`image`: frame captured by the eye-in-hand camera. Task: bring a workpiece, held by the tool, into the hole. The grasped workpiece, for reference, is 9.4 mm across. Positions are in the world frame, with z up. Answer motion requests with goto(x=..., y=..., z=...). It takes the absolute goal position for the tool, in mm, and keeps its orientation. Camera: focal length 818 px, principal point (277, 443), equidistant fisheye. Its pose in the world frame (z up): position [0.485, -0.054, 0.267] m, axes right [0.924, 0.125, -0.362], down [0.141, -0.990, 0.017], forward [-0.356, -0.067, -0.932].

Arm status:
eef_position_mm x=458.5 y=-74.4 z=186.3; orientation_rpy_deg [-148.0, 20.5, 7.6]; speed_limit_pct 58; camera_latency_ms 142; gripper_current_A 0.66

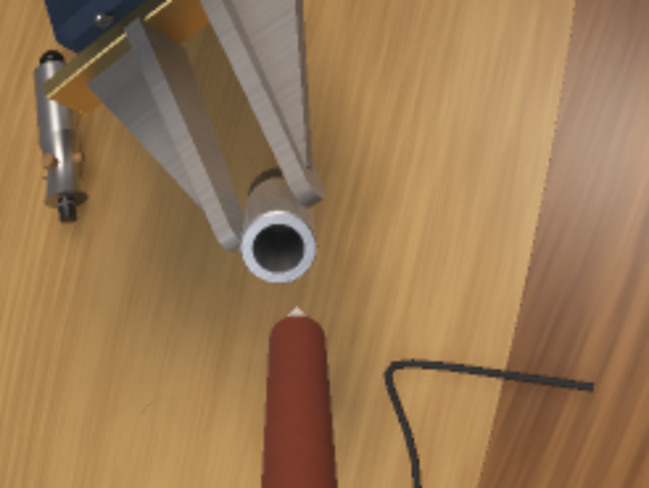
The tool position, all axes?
x=458.5 y=-74.4 z=186.3
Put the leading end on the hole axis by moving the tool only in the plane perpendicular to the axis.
goto(x=455.3, y=-73.3, z=188.4)
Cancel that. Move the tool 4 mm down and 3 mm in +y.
goto(x=458.5, y=-71.4, z=182.3)
